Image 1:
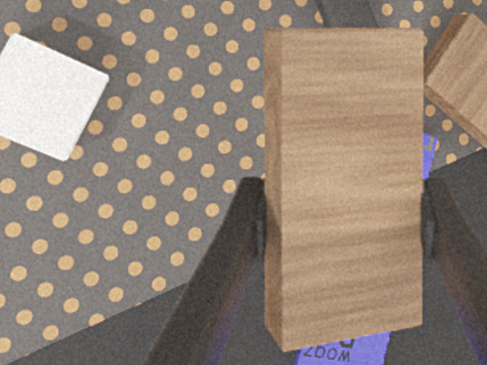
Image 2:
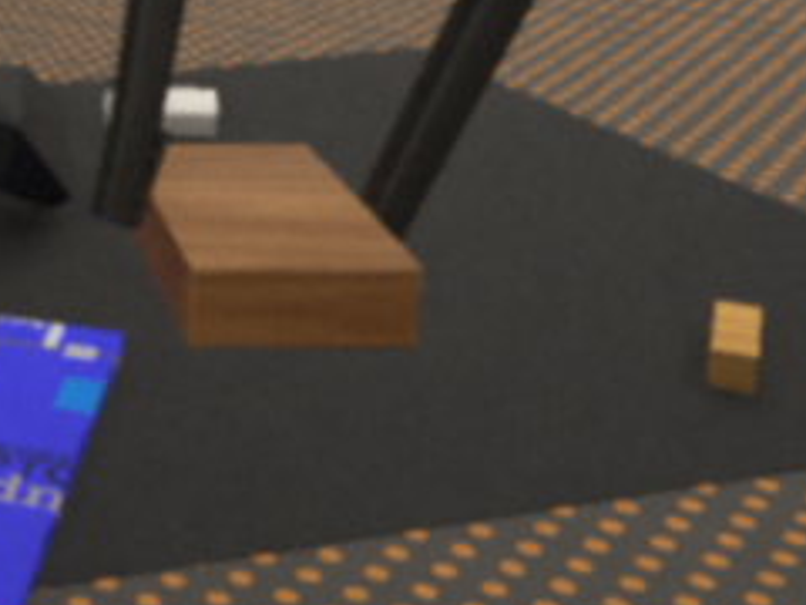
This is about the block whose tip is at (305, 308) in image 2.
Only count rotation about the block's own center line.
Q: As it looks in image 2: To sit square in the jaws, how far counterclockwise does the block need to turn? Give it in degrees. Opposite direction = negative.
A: -21
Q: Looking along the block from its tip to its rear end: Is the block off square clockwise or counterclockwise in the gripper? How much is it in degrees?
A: Counterclockwise, 21°
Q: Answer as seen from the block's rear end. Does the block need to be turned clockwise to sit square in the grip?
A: No
